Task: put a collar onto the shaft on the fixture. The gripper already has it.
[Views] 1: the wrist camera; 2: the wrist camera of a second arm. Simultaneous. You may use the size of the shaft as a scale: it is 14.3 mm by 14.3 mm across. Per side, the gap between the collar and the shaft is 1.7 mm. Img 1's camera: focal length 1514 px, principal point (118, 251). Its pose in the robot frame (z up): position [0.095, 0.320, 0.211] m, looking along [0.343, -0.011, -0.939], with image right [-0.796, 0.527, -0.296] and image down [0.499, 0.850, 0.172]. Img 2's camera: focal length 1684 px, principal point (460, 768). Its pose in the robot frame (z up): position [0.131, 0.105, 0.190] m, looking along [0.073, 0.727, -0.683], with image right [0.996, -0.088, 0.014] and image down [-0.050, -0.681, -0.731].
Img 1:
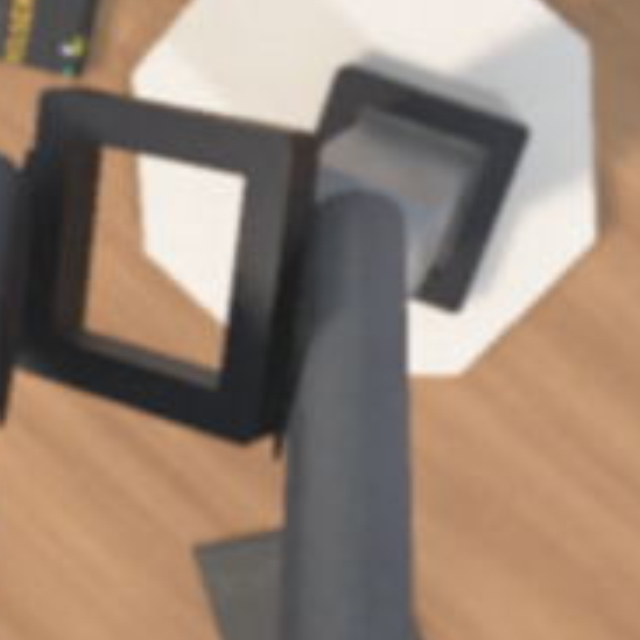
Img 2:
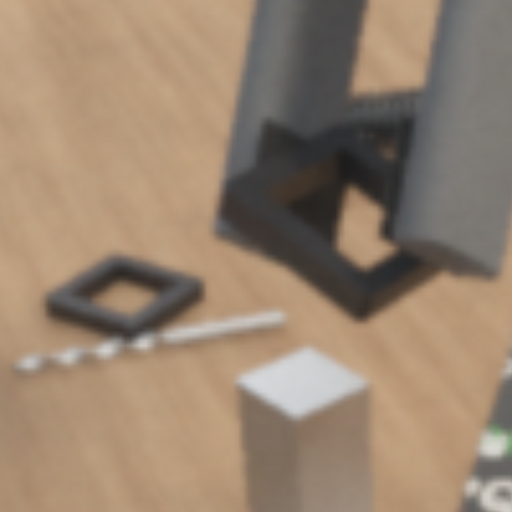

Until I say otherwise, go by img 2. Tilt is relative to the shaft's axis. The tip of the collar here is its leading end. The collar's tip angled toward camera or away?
away
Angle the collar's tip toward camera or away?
toward
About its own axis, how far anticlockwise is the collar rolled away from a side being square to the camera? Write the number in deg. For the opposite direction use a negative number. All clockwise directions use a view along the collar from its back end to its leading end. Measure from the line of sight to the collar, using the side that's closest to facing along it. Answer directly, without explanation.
-29
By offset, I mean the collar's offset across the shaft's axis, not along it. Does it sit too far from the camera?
No.
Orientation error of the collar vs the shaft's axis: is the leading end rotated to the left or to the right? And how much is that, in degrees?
15° left
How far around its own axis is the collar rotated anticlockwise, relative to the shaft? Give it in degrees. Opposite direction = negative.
11
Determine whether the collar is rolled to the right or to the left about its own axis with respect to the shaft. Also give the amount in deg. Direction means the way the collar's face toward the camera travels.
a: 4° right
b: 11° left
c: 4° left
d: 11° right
d
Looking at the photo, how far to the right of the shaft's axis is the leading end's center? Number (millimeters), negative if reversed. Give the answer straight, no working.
7
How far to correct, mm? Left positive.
7 mm
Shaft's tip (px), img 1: (346, 247)
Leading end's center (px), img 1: (174, 255)
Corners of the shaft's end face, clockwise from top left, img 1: (303, 158), (438, 207), (389, 337), (258, 286)
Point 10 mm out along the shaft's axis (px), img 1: (330, 265)
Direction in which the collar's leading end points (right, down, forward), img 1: [0.60, -0.11, 0.79]
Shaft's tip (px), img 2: (302, 381)
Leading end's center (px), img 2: (345, 235)
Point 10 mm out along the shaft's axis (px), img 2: (299, 320)
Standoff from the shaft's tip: 27 mm
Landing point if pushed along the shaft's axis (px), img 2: (351, 410)
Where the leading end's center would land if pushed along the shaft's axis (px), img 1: (243, 209)
